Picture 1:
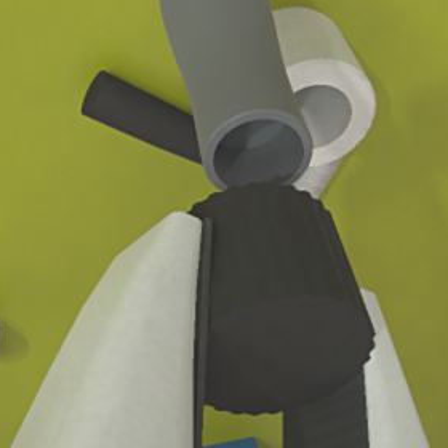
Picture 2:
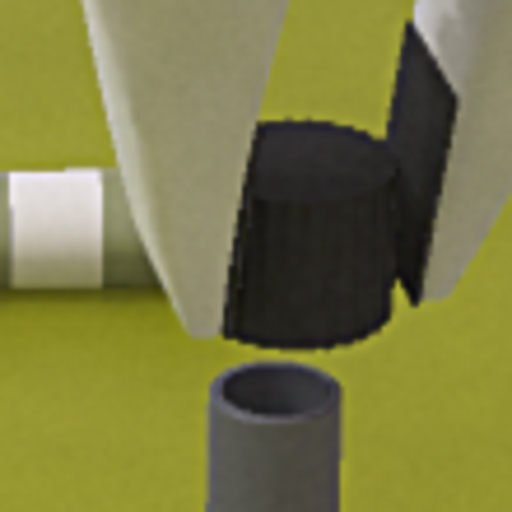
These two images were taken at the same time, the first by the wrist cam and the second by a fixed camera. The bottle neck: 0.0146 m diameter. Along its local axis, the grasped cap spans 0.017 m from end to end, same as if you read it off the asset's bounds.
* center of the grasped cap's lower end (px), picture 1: (251, 248)
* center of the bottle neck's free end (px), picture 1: (258, 157)
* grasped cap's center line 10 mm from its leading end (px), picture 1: (266, 311)
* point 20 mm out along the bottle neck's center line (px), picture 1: (291, 267)
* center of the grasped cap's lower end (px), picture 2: (295, 307)
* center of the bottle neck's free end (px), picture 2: (275, 390)
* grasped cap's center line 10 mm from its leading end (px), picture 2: (297, 221)
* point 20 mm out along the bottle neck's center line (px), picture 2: (280, 222)
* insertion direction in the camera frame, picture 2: [0.00, 0.86, 0.51]
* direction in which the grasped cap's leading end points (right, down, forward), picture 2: [0.00, 0.86, 0.51]
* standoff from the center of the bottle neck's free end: 12.4 mm
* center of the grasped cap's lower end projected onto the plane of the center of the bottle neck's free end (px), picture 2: (292, 411)
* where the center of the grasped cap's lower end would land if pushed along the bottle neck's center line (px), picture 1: (235, 183)
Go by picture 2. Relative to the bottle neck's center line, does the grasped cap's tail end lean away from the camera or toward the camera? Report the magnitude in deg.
0.0°
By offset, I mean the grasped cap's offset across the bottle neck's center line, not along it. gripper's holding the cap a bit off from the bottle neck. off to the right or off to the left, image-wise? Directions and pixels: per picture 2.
to the right
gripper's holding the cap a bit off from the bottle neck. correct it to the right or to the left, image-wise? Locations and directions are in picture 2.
to the left
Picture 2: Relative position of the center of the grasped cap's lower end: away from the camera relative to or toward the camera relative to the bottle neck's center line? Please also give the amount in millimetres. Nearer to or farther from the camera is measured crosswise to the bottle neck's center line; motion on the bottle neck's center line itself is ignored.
4.7 mm toward
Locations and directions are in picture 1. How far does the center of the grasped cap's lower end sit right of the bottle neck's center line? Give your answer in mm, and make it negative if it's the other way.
-3.8
